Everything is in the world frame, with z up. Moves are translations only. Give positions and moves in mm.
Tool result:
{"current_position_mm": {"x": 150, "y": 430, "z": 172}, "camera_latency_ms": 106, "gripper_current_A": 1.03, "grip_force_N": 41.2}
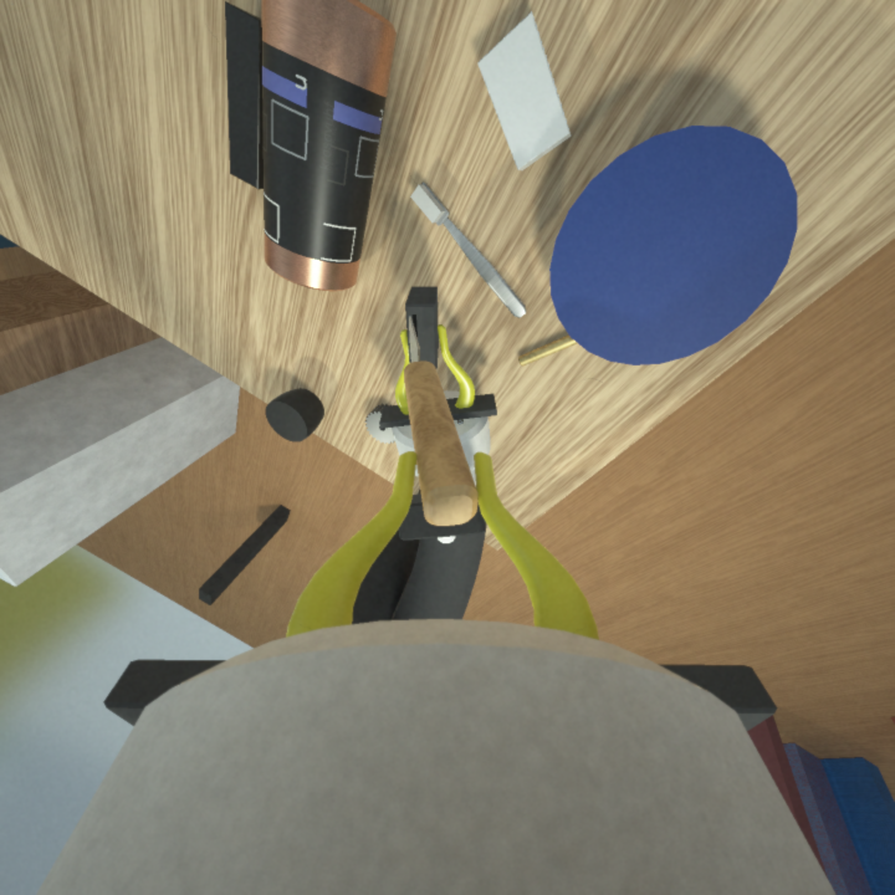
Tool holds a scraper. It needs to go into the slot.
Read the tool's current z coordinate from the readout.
172

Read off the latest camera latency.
106 ms
